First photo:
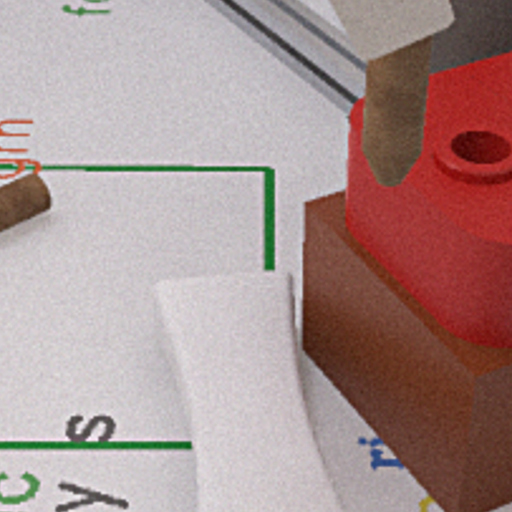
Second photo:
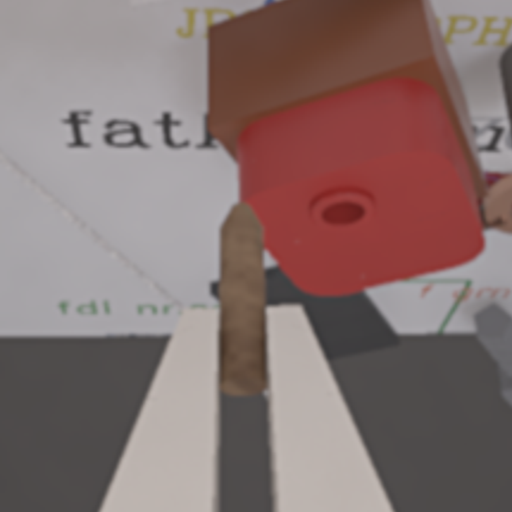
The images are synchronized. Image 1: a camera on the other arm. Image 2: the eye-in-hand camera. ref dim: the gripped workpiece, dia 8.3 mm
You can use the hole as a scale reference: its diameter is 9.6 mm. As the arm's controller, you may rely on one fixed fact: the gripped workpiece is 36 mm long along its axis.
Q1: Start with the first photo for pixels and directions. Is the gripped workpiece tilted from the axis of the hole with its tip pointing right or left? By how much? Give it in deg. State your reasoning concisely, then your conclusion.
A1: Tip at [389, 179]
10 mm back along its center line: [394, 116]
If it were straight, that would be at [393, 115]
The difference has a component of 0.6 px right
At about 7.4 px/mm, that's 0.6 / 7.4 = 0.1 mm
Its rear end leans asin(0.1 / 10) = 1° that way, so its tip points left
So: 1 deg left
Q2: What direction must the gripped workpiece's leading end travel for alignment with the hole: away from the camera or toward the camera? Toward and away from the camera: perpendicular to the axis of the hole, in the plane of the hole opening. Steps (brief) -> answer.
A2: The first photo: tip at [389, 179], hole at [480, 147]
The second photo: tip at [240, 207], hole at [343, 213]
Let g be the gap along the axis, d the offset away from the first photo's camera, and s the offset to the right in the first photo
s ≈ -13.0 mm
In the first photo it looks -5.5 mm out along the axis: 0.85 g + 0.52 d + 0.02 s = -5.5
In the second photo it looks -19.3 mm across the axis (right is positive): 0.94 d - 0.35 s = -19.3
Solving: g = 9.4 mm, d = -25.4 mm
So: away
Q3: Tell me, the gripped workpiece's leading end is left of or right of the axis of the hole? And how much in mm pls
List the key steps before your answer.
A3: Tip at [389, 179], hole at [480, 147]
Gap along the axis ≈ 9.4 mm
Pushed straight in, it lands at [385, 234]
Its miss has a component of 86.5 px left
Scale that way ≈ 6.66 px/mm
Offset = 86.5 / 6.66 = 13.0 mm
So: 13.0 mm left
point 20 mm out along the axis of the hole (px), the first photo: [495, 28]
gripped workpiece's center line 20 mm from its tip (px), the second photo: [242, 301]
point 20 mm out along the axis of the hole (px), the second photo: [352, 295]
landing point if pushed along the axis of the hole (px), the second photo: [239, 168]
